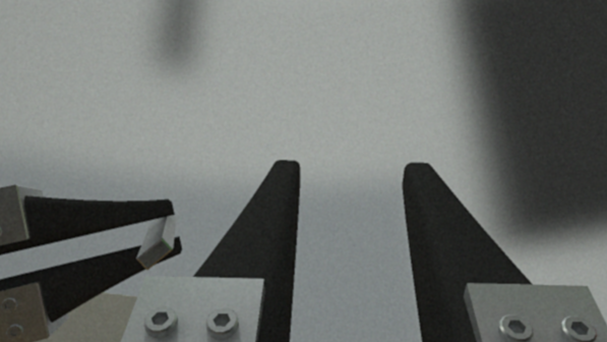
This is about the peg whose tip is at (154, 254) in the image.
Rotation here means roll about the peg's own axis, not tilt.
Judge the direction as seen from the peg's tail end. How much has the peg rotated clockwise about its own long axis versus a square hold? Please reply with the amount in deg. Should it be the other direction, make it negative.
27.3

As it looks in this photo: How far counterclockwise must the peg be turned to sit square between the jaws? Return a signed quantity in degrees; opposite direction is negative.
-27.3

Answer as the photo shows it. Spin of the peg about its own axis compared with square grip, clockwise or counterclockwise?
counterclockwise
